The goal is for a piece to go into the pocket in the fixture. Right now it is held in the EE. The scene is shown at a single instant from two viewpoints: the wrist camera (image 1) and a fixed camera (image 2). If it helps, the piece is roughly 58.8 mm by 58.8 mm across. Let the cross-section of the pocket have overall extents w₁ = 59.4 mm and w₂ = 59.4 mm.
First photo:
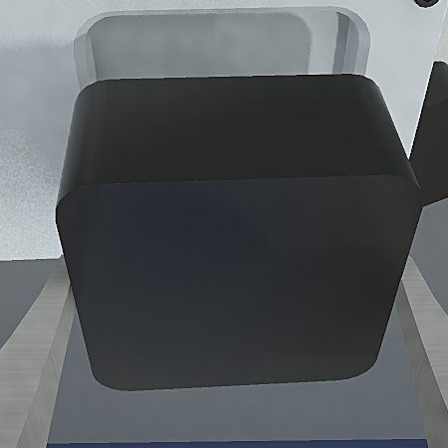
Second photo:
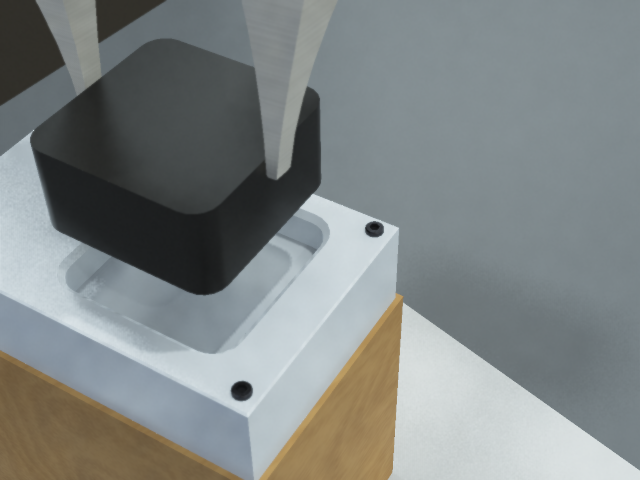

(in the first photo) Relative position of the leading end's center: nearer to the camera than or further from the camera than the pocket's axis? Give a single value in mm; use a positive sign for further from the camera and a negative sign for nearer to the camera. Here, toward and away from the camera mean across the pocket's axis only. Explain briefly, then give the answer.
The first photo: leading end at (229,194), pocket at (223,133)
The second photo: leading end at (188,197), pocket at (195,251)
Let g be the gap along the axis, d the offset away from the first photo's camera, and s the offset to the right in the first photo
s ≈ -0.1 mm
In the first photo it looks 13.1 mm out along the axis: 0.61 g + 0.79 d = 13.1
In the second photo it looks 15.2 mm out along the axis: 0.72 g - 0.56 d - 0.42 s = 15.2
Solving: g = 21.2 mm, d = 0.2 mm
Answer: 0.2
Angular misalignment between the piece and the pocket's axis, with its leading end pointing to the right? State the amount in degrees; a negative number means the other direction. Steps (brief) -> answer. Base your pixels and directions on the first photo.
Leading end at (229,194)
20 mm back along its center line: (235,265)
If it were straight, that would be at (235,265)
The difference has a component of 0.0 px to the right
At about 5.21 px/mm, that's 0.0 / 5.21 = 0.0 mm
Its rear end leans asin(0.0 / 20) = 0° that way
Answer: 0
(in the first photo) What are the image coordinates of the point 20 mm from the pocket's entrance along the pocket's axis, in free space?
(229,189)
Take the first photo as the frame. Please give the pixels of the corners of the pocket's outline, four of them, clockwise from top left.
(77,20), (366,14), (333,217), (112,226)
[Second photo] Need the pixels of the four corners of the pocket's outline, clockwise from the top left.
(52,276), (175,162), (333,226), (220,357)
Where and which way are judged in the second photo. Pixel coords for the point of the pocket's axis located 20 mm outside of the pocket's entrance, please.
(189,201)
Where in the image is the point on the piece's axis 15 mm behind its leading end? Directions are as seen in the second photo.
(182,157)
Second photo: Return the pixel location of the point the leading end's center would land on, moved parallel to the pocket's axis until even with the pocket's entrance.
(195,251)
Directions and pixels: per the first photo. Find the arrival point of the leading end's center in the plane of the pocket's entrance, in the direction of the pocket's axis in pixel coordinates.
(223,133)
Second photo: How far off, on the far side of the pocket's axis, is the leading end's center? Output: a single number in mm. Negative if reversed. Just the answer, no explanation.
-0.1
